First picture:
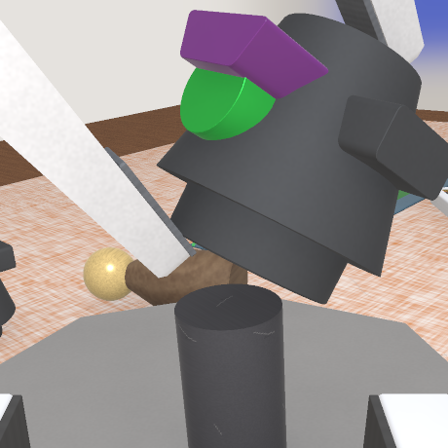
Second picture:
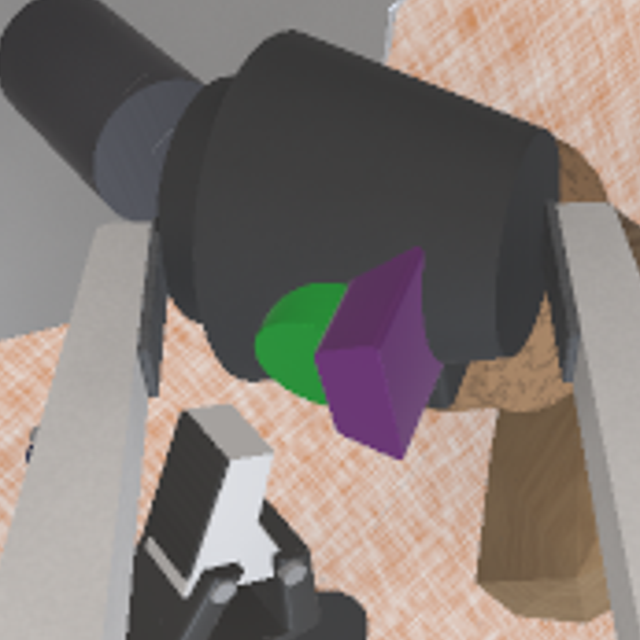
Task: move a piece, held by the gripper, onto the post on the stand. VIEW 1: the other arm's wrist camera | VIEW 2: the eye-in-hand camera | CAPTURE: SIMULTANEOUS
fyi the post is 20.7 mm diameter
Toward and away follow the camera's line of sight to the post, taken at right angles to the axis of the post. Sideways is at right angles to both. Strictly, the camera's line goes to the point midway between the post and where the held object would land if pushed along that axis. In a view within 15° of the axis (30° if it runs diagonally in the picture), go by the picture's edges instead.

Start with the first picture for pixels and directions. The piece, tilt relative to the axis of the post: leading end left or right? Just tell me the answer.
Left
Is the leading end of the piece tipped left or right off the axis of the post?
Left
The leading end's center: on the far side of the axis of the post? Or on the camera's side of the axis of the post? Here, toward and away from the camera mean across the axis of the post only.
Camera's side
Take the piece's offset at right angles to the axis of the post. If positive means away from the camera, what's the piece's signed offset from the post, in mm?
-2.5 mm
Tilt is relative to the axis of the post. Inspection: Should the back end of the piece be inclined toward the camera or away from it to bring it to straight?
The back end should be inclined 18.1° toward the camera.
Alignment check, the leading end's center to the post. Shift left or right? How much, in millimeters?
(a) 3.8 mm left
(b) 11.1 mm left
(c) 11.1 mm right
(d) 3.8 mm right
a
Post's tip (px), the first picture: (228, 305)
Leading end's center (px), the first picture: (246, 264)
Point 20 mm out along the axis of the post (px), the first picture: (221, 204)
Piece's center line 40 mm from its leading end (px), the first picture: (347, 62)
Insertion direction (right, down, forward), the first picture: [0.06, 0.91, 0.41]
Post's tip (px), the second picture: (165, 154)
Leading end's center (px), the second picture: (219, 201)
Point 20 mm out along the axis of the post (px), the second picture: (240, 222)
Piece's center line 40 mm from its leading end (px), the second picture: (519, 243)
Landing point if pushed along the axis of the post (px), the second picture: (186, 172)
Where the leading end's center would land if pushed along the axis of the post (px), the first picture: (248, 309)
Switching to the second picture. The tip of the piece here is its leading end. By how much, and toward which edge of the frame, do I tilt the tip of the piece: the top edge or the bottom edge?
30.3° toward the top edge
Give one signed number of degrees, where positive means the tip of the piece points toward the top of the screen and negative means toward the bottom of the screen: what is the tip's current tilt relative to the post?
-30.3
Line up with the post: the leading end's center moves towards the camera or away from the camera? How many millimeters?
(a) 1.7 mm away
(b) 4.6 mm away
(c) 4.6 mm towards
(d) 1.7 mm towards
c
